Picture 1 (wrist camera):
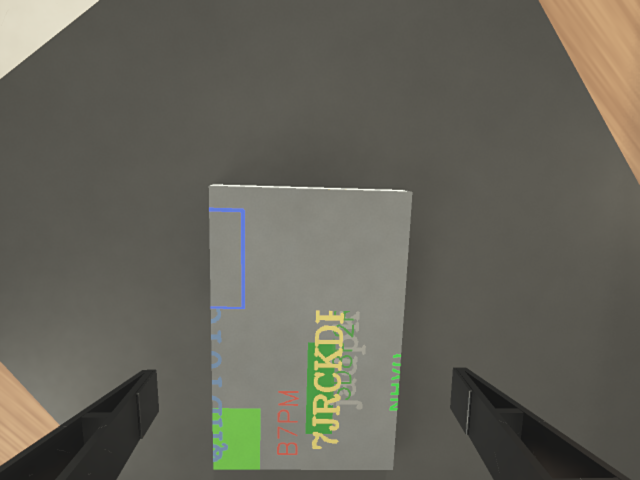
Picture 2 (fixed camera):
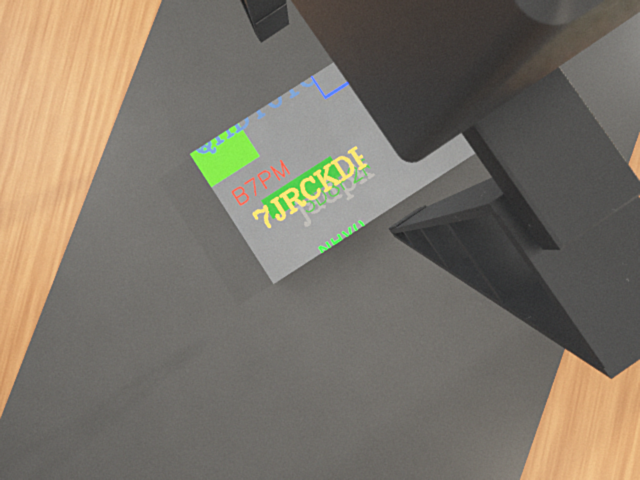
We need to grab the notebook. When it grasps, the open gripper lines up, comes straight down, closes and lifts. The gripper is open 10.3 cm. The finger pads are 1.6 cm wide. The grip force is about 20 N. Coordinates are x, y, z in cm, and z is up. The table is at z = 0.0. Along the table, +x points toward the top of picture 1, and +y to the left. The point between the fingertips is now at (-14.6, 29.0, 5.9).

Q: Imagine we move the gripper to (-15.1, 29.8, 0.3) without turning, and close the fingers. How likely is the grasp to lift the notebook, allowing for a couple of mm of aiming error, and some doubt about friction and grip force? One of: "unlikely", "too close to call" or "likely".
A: too close to call

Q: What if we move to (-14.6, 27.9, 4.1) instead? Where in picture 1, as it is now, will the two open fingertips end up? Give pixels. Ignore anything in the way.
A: (202, 365) and (462, 363)

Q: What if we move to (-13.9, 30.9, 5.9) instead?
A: (98, 372) and (397, 369)

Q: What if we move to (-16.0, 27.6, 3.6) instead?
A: (215, 391) and (463, 388)

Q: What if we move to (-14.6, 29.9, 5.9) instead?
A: (131, 390) and (425, 388)
